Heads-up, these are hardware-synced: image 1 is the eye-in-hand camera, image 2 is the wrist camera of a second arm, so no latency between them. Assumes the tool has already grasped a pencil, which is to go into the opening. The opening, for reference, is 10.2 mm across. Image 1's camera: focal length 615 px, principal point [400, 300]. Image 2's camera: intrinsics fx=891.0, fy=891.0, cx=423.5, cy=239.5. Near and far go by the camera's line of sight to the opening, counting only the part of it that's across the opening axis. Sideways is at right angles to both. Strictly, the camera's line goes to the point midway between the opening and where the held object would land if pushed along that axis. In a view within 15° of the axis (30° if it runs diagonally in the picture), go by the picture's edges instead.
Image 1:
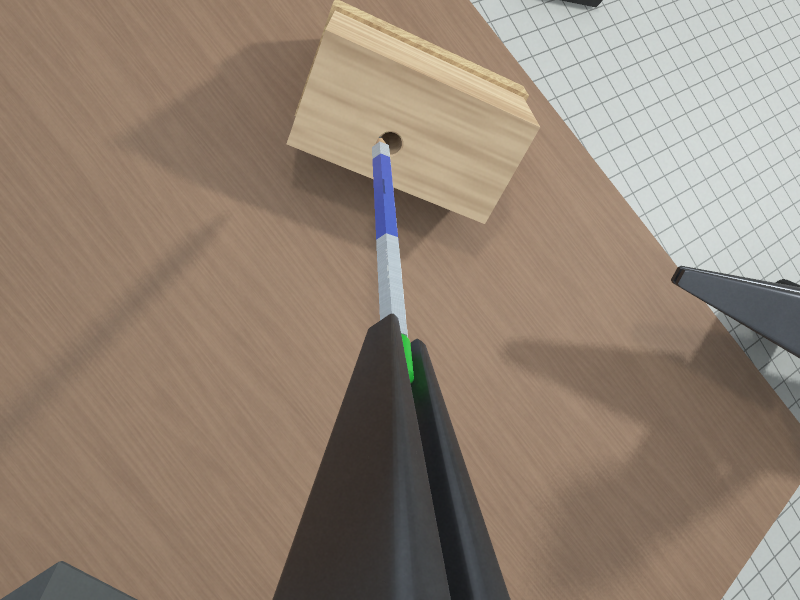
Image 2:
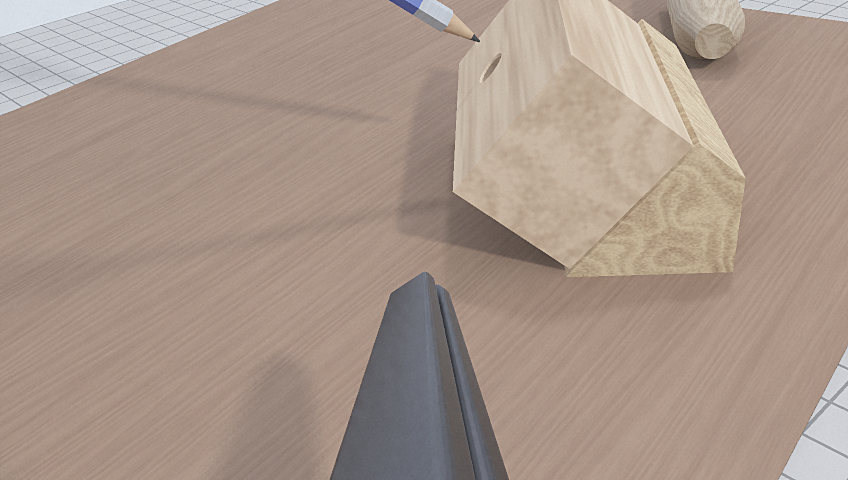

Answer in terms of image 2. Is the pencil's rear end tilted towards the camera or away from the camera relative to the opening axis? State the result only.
Towards
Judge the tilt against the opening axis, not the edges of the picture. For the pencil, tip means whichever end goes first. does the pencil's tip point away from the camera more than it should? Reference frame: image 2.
yes
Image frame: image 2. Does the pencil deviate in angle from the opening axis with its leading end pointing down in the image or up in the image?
Up
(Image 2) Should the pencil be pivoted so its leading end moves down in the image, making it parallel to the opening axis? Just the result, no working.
Yes
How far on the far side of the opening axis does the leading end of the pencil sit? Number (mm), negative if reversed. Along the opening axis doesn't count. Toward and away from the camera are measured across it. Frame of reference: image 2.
5
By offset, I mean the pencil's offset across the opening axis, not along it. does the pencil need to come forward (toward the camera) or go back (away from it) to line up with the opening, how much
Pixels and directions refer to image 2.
forward, 5 mm
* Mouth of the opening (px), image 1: [390, 143]
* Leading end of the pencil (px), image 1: [379, 137]
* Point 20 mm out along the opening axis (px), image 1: [389, 161]
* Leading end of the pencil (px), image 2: [479, 41]
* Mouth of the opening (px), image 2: [490, 68]
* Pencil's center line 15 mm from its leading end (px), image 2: [441, 18]
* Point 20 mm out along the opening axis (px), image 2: [441, 32]
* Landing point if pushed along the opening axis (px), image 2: [496, 53]
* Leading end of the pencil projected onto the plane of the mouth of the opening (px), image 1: [380, 131]
